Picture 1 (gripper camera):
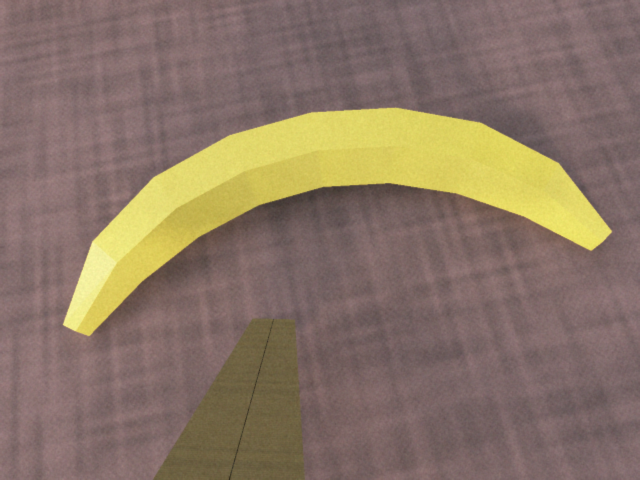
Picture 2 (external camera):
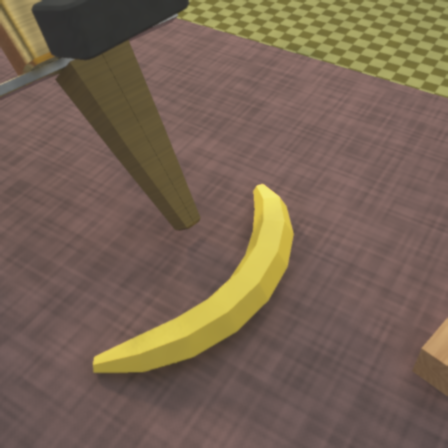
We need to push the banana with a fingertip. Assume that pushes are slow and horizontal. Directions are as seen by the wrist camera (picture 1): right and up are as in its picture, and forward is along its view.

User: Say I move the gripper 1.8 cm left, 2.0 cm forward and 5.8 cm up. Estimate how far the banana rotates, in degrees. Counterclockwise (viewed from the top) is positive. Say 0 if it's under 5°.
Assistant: -20
